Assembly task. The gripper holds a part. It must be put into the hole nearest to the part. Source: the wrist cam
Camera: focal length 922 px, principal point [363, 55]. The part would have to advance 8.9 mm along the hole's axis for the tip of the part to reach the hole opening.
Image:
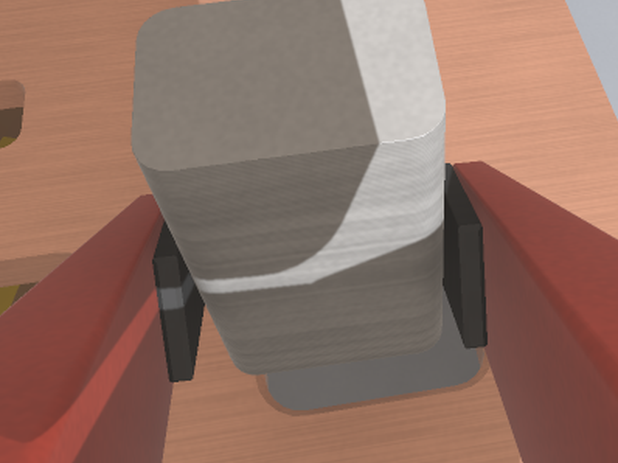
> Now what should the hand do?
Tilt the part's top 3.0 degrees to the right and 3.3 degrees away from the viewer, pivoting on its tip. Roll it 2.7 degrees anticlockwise, as seen from its top. Shift the part 4 mm to the right. Then push it straight in.

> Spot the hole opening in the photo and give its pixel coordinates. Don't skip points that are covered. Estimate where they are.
[368, 319]

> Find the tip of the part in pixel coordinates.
[332, 295]

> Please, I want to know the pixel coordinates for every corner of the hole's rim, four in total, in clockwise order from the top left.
[254, 268], [457, 238], [493, 375], [267, 412]

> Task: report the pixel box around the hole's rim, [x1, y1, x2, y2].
[254, 238, 493, 412]

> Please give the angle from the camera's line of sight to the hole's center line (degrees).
26.0

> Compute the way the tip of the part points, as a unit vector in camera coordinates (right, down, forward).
[0.06, 0.62, 0.78]

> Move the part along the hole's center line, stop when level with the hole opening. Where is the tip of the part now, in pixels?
[334, 328]
